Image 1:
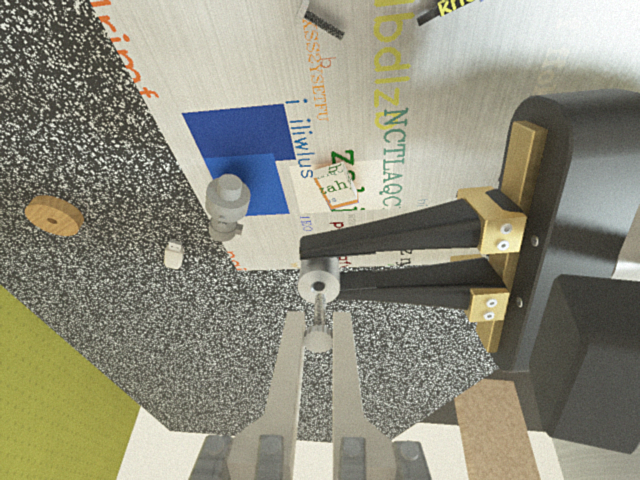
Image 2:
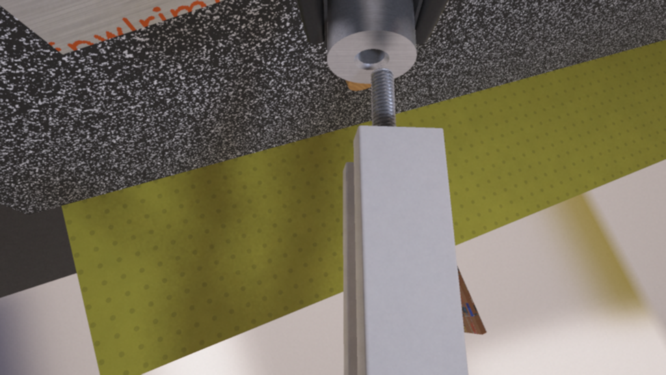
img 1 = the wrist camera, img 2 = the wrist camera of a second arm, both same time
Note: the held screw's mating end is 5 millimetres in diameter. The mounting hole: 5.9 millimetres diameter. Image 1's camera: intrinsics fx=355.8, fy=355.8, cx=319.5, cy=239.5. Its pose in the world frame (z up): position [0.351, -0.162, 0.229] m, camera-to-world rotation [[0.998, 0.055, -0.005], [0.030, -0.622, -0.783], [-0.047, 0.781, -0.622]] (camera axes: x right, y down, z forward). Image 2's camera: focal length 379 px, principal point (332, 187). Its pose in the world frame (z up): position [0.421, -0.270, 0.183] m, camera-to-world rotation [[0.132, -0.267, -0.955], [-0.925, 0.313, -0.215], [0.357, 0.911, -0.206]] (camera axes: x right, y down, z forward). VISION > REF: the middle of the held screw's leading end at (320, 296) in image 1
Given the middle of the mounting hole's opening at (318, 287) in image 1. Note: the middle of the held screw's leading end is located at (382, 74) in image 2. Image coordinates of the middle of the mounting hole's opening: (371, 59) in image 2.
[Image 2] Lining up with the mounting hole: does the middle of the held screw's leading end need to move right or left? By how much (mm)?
left, 2.2 mm
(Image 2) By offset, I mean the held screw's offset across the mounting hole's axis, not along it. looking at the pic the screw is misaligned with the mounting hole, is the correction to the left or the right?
to the left
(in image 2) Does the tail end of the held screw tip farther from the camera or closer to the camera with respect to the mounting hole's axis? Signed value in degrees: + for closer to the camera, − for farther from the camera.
0
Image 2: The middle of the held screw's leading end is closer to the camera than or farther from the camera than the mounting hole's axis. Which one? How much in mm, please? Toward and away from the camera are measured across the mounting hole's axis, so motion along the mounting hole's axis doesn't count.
closer, 0.5 mm
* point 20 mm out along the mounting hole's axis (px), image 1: (316, 317)
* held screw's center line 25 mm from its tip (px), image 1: (318, 337)
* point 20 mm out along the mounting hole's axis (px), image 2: (374, 144)
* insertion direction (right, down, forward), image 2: [0.00, -0.96, 0.27]
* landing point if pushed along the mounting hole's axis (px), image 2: (381, 57)
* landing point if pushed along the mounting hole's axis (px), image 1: (320, 291)
